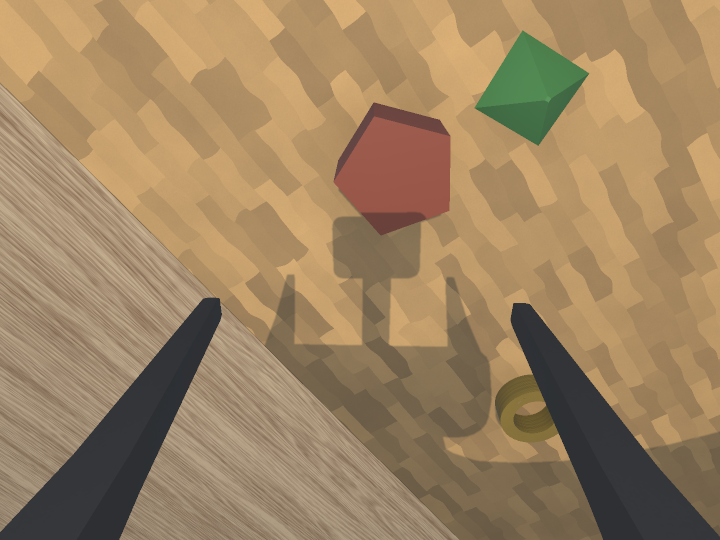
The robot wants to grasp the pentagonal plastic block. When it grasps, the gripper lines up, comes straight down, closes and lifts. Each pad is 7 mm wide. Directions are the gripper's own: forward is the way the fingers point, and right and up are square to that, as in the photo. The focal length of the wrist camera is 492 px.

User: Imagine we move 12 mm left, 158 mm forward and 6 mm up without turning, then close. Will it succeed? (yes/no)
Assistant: no
